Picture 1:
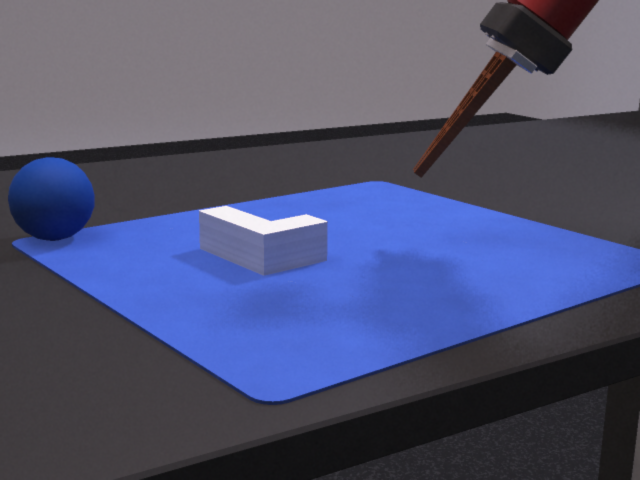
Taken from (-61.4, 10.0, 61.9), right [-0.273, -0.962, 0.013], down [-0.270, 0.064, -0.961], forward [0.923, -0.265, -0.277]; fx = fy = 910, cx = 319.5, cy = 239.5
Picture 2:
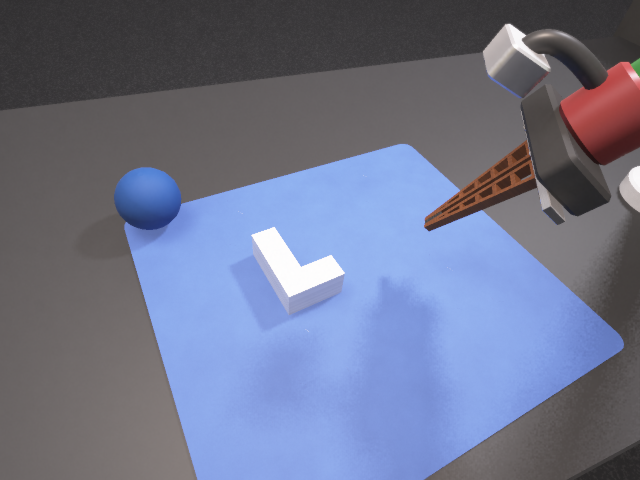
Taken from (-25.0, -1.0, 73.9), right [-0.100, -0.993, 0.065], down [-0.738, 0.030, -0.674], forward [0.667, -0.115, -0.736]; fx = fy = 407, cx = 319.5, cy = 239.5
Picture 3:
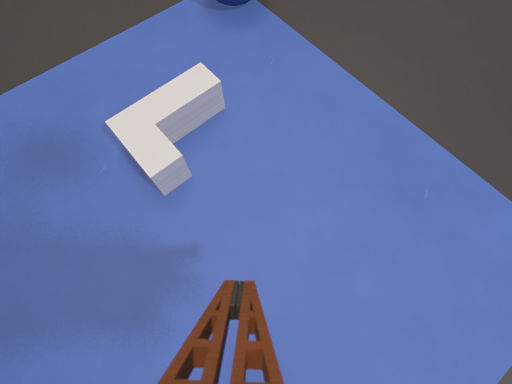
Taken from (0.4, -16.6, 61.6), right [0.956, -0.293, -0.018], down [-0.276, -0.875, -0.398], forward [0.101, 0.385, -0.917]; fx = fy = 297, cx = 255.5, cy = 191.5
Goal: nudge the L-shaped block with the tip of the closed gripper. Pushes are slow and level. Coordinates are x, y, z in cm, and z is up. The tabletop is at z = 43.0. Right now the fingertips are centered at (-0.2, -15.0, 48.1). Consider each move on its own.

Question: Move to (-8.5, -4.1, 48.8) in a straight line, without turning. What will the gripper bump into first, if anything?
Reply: Nothing

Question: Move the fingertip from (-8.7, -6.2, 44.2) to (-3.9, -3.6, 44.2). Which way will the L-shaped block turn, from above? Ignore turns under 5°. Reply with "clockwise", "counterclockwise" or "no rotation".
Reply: no rotation

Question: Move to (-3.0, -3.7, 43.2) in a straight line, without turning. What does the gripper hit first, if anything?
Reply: The L-shaped block

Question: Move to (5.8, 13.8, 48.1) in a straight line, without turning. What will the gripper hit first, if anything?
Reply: The ball

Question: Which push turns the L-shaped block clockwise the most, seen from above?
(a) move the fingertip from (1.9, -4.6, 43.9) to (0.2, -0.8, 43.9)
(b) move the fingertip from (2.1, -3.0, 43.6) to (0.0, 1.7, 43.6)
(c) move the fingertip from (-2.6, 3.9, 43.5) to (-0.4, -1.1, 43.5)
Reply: (c)
